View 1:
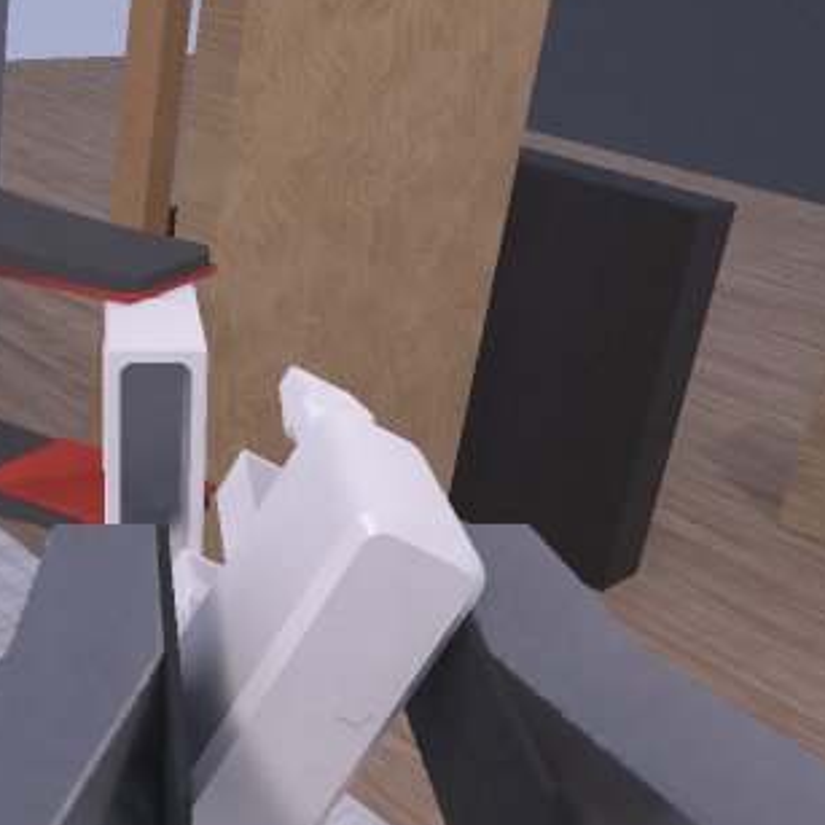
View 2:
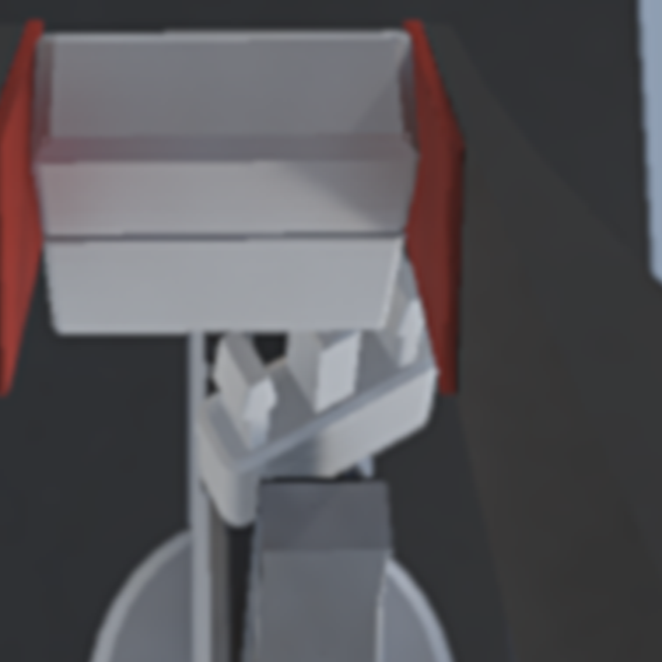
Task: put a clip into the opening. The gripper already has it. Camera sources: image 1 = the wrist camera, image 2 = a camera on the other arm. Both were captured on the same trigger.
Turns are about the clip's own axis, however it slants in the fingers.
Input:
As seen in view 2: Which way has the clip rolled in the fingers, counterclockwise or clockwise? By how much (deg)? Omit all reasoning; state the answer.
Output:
counterclockwise, 28°
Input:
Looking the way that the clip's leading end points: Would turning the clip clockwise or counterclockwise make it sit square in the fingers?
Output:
counterclockwise
